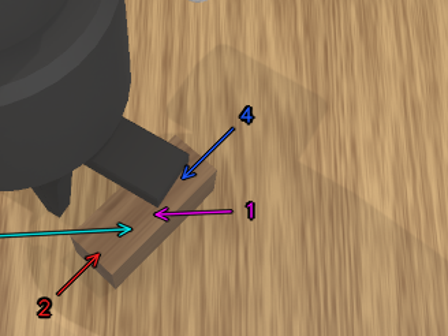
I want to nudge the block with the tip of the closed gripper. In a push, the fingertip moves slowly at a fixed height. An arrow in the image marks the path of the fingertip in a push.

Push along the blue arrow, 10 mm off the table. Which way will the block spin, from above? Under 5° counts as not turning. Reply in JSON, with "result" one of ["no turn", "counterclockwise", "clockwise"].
{"result": "no turn"}
